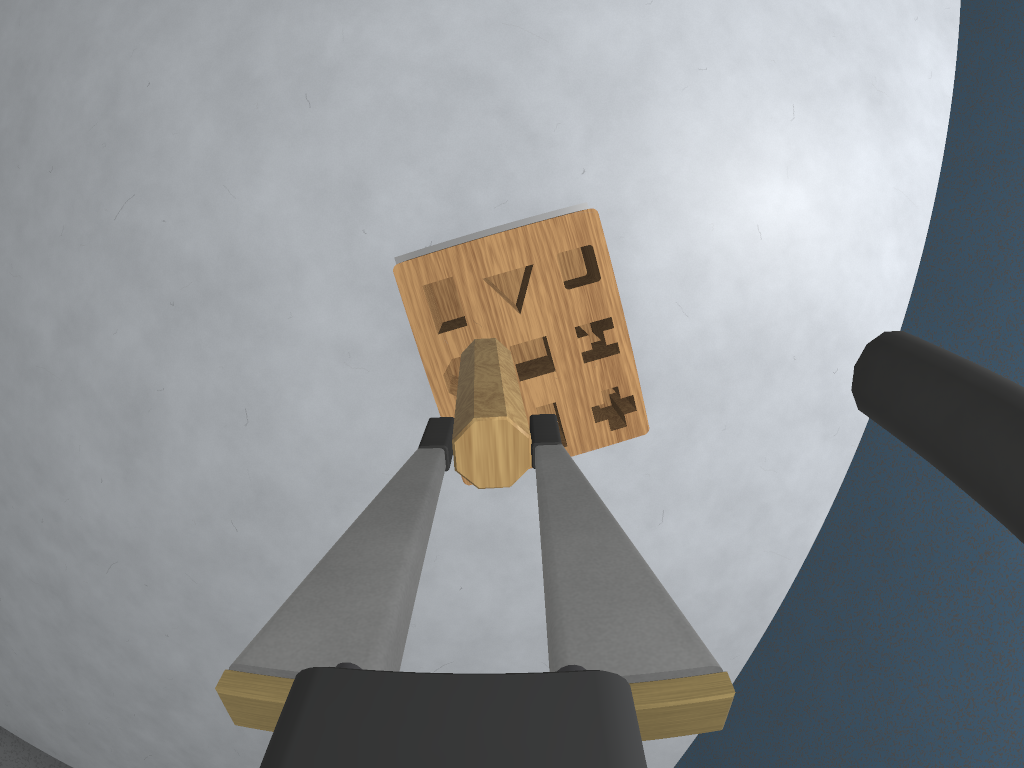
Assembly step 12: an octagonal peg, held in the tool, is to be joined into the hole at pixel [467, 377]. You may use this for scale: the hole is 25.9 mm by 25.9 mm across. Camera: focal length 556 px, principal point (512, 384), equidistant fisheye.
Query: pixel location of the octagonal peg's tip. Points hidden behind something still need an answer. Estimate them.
(486, 362)
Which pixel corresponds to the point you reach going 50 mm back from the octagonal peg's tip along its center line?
(488, 392)
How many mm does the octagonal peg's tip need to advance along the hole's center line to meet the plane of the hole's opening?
Unclear from nearly end-on: about 12 to 44 mm. A look from the side would help.
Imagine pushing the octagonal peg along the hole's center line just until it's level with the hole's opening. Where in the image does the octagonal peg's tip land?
(485, 351)
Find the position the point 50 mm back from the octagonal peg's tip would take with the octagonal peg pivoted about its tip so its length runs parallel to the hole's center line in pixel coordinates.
(487, 388)
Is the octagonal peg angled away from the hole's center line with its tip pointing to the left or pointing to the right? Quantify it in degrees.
left, 0.4°
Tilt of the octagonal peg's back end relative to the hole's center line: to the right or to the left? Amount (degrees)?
right, 0.4°
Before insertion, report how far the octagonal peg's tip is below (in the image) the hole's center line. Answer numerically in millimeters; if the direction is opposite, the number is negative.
-14.9
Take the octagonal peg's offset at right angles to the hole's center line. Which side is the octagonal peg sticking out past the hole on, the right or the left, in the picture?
right
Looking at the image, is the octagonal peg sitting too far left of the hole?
No
